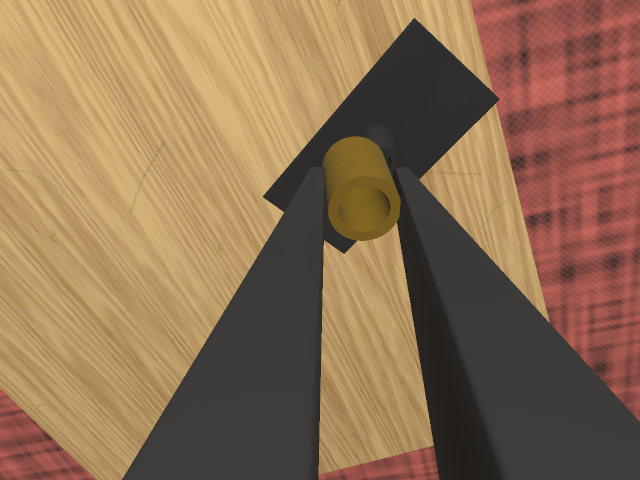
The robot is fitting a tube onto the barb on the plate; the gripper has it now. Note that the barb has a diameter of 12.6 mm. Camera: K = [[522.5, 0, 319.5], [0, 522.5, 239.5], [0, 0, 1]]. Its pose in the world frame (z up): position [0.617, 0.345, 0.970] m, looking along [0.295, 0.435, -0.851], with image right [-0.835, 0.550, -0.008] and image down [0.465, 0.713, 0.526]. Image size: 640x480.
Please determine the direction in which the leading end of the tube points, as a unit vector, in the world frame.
[0.04, -0.03, -1.00]

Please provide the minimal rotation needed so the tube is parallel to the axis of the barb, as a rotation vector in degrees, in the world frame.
[2, 3, 0]

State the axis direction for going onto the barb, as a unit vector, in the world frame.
[0.00, 0.00, -1.00]

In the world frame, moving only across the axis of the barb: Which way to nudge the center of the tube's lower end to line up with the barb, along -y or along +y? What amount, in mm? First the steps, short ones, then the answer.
Move right ≈ 8.1 mm, along [-0.93, 0.37, 0.00]
Move farther from the camera ≈ 2.0 mm, along [0.37, 0.93, 0.00]
y: 8.1 × 0.37 + 2.0 × 0.93 = 4.9 mm
Answer: +y, 4.9 mm

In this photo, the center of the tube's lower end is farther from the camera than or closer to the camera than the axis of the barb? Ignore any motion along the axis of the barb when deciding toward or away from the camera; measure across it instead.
closer

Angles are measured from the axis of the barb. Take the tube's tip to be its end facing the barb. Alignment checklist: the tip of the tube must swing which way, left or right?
right
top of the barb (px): (381, 162)
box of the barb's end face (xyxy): [364, 147, 397, 177]
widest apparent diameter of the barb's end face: 33 px
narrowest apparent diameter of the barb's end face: 30 px
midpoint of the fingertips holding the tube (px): (358, 179)
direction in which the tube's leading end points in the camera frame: [-0.05, -0.53, 0.85]
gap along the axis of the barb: 2.9 mm
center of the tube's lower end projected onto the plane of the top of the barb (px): (353, 162)
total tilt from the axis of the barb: 3°
